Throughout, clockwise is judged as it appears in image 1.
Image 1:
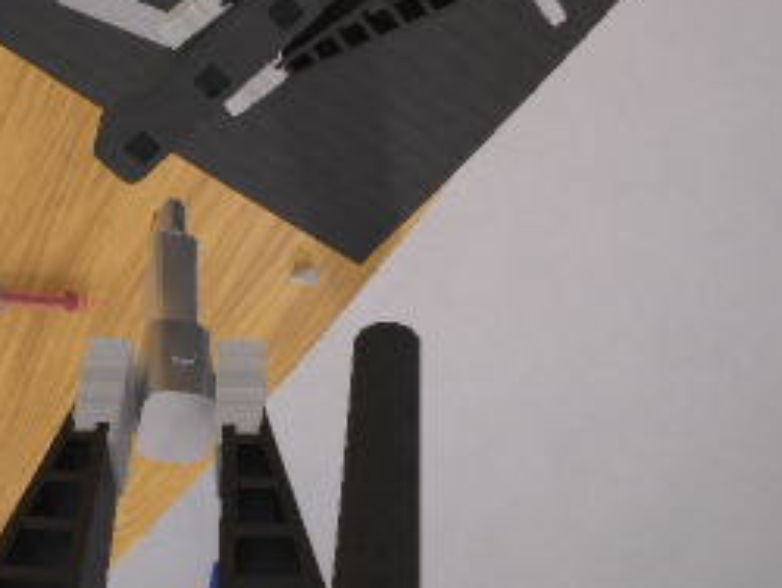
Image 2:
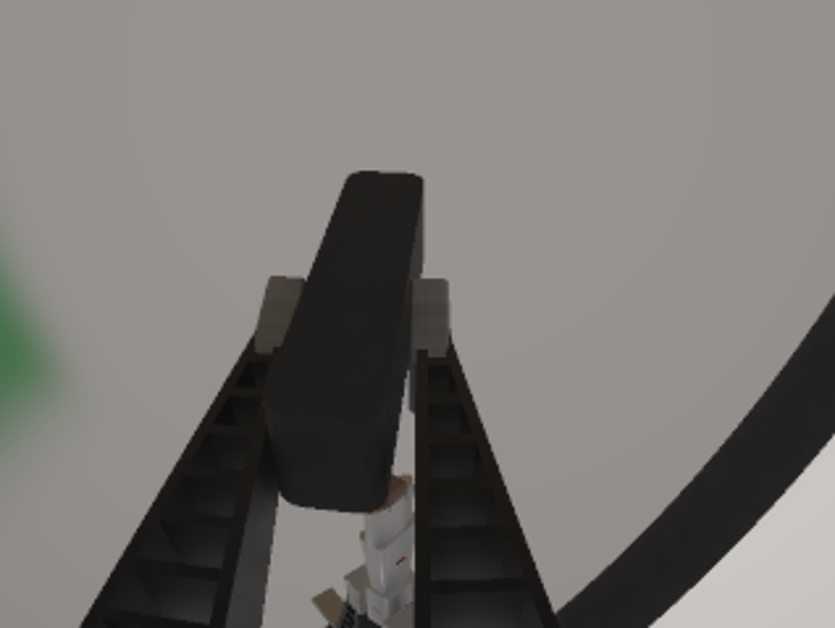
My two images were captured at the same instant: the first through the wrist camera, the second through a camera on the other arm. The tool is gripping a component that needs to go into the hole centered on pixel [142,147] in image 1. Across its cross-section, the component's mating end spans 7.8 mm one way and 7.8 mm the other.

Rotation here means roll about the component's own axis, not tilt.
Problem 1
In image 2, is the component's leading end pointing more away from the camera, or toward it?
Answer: toward
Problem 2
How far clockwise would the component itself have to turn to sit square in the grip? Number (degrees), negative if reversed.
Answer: -13
